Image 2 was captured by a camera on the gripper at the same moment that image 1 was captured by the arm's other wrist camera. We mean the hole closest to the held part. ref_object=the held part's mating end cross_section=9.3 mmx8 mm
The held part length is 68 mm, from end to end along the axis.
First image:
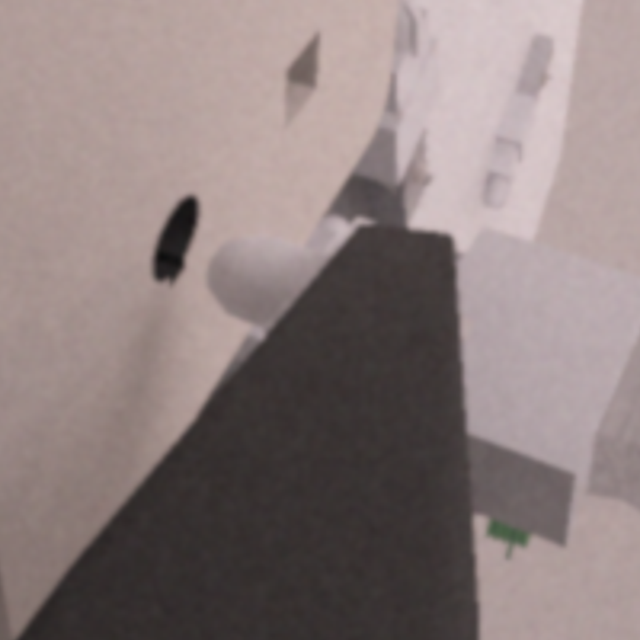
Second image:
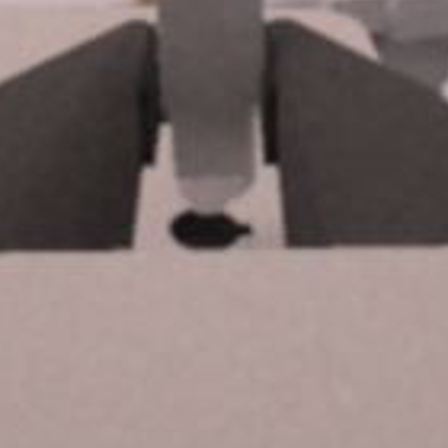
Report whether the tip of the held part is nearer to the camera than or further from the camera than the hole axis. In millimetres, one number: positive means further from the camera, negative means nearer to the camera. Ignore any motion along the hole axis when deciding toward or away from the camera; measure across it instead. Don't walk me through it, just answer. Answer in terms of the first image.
-1.1
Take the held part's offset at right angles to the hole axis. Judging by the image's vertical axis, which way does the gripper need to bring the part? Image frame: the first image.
Up
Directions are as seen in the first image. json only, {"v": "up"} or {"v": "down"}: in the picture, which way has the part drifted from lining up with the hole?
{"v": "down"}
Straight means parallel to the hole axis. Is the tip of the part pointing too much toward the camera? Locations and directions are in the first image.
No
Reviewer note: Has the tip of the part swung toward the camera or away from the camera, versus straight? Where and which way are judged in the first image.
The tip has swung 10° away from the camera.
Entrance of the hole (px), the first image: [176, 238]
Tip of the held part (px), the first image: [222, 265]
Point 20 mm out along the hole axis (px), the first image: [371, 292]
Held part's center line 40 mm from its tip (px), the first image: [611, 404]
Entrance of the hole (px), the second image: [204, 229]
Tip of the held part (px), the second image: [208, 197]
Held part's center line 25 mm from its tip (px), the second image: [203, 18]
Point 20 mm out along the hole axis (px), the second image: [214, 80]
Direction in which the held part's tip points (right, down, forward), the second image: [0.01, 0.85, 0.53]
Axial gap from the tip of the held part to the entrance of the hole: 5.6 mm
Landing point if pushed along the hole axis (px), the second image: [206, 238]
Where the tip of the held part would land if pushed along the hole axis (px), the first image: [167, 249]
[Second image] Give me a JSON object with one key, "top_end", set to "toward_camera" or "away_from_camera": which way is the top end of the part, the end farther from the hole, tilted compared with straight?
{"top_end": "toward_camera"}
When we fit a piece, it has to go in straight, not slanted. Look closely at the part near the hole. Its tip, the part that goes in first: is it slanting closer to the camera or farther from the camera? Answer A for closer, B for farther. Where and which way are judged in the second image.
B
